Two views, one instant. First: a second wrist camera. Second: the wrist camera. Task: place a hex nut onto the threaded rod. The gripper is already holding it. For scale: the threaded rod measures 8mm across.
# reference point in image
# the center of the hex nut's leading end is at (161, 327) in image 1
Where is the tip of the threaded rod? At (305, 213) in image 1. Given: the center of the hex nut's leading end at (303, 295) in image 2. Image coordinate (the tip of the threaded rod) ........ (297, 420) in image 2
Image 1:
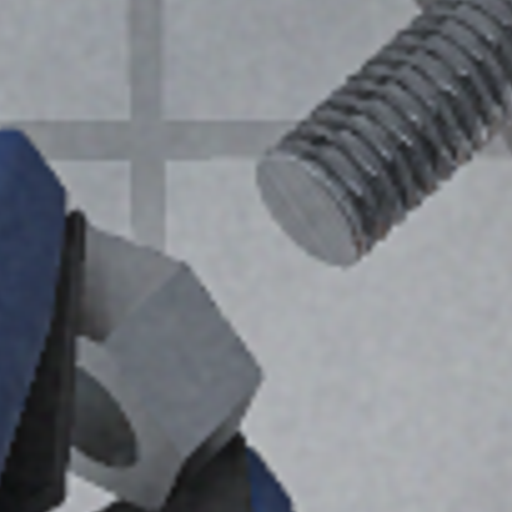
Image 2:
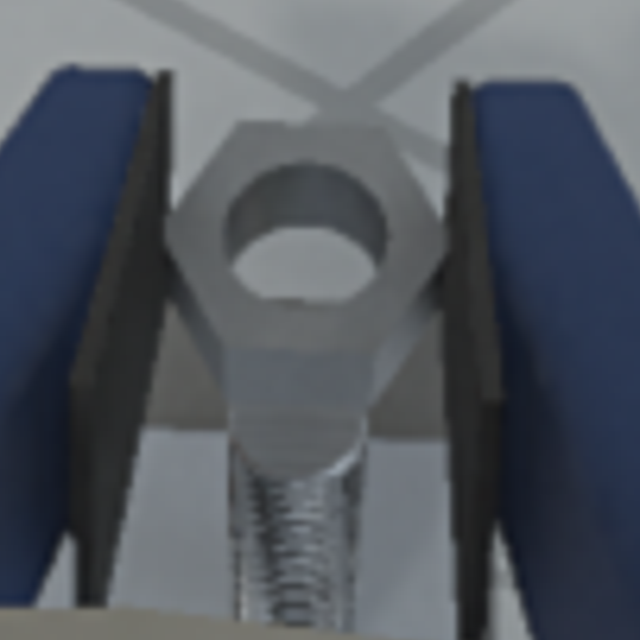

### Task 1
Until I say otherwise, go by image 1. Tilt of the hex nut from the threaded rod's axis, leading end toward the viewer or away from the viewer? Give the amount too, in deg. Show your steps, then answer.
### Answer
If it were straight, the hex nut would be seen about 70° from end-on
It's seen about 62° from end-on
Its rear end leans 70 - 62 = 8° toward the viewer, so its leading end points away from the viewer
Answer: 8° away
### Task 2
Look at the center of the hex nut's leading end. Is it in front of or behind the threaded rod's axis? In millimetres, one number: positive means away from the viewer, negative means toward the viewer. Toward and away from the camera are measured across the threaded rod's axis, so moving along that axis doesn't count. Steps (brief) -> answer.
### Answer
Image 1: leading end at (161, 327), threaded rod at (305, 213)
Image 2: leading end at (303, 295), threaded rod at (297, 420)
Let g be the gap along the axis, d the offset away from image 1's camera, and s the offset downward in image 1
s ≈ -0.6 mm
In image 1 it looks 9.5 mm out along the axis: 0.91 g + 0.41 d = 9.5
In image 2 it looks 6.6 mm out along the axis: 0.53 g + 0.82 d - 0.23 s = 6.6
Solving: g = 9.7 mm, d = 1.6 mm
Answer: 1.6
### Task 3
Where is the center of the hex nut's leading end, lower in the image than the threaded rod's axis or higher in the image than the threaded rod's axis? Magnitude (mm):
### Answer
0.6 mm higher
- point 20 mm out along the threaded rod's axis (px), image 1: (37, 456)
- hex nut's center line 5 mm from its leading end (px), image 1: (100, 387)
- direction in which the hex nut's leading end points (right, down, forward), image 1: [0.67, -0.67, 0.32]
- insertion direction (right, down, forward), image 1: [0.73, -0.66, 0.19]
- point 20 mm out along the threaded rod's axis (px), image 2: (302, 202)
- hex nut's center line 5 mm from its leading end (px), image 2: (305, 251)
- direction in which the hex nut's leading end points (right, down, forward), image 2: [0.04, 0.41, 0.91]
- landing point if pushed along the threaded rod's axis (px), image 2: (301, 395)
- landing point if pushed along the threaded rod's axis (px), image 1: (288, 212)
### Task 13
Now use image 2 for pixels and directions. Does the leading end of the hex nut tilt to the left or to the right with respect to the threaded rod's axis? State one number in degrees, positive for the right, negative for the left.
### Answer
0
